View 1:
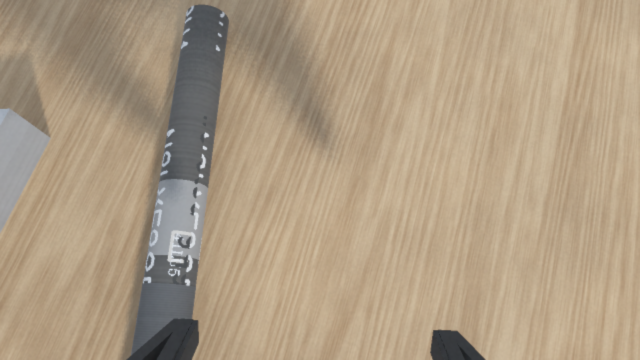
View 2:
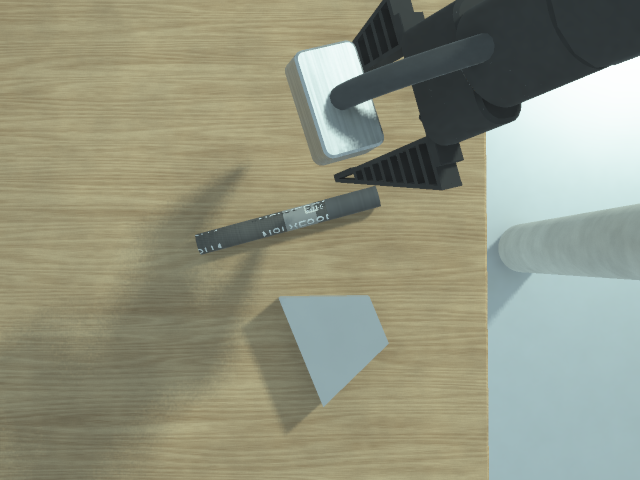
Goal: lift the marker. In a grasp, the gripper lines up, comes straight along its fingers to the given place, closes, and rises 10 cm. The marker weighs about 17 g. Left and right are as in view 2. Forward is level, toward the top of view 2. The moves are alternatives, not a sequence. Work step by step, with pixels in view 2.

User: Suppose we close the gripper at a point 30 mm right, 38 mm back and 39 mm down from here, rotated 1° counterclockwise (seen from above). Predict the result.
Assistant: Open fingertips: (356, 164) and (376, 229)
Their height above the table: 8 mm
Way in: clear.
The fingers overlap it by 12 mm from their tips.
Width at the pads: 16 mm
Once gripped, the pads press on it head-on.
Weight: about 17 g
Center of mass: (288, 220)
The pads can hold that.
Answer: It's held firmly, and lifts cleanly.

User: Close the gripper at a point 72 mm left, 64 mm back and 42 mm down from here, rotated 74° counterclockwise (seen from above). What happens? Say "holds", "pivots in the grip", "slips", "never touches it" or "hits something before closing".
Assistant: Open fingertips: (196, 230) and (265, 231)
Their height above the table: 6 mm
Way in: a finger hits the marker at (271, 218).
Answer: hits something before closing

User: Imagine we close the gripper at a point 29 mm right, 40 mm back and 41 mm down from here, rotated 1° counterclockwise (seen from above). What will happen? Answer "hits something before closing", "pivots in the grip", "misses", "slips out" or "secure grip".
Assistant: Open fingertips: (354, 167) and (374, 233)
Their height above the table: 6 mm
Way in: clear.
The fingers overlap it by 14 mm from their tips.
Width at the pads: 15 mm
Once gripped, the pads press on it head-on.
Weight: about 17 g
Center of mass: (288, 220)
The pads can hold that.
Answer: secure grip

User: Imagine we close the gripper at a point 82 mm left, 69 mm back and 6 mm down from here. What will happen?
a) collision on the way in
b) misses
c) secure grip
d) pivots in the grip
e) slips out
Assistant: Open fingertips: (202, 202) and (221, 272)
Their height above the table: 41 mm
Way in: clear.
Between the pads: nothing. They close 28 mm short of it.
Answer: b

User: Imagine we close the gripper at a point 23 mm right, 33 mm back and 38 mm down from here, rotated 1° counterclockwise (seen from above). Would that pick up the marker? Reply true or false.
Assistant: Open fingertips: (346, 157) and (366, 223)
Their height above the table: 9 mm
Way in: clear.
The fingers overlap it by 11 mm from their tips.
Width at the pads: 15 mm
Once gripped, the pads press on it head-on.
Weight: about 17 g
Center of mass: (288, 220)
The pads can hold that.
Answer: true

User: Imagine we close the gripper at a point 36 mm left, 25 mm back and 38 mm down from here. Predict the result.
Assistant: Open fingertips: (269, 146) and (287, 213)
Their height above the table: 9 mm
Way in: a finger hits the marker at (299, 216).
Answer: A finger hits the marker on the way in.

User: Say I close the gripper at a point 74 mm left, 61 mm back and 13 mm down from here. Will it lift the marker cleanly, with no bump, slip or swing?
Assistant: Open fingertips: (214, 191) and (233, 261)
Their height above the table: 34 mm
Way in: clear.
Between the pads: nothing. They close 20 mm short of it.
Answer: No.
